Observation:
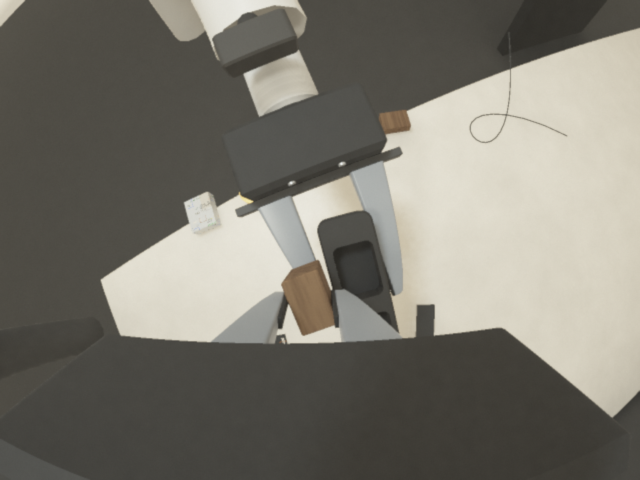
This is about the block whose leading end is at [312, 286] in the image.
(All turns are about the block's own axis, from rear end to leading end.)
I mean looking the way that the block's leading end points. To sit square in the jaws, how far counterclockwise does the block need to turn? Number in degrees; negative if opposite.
-19
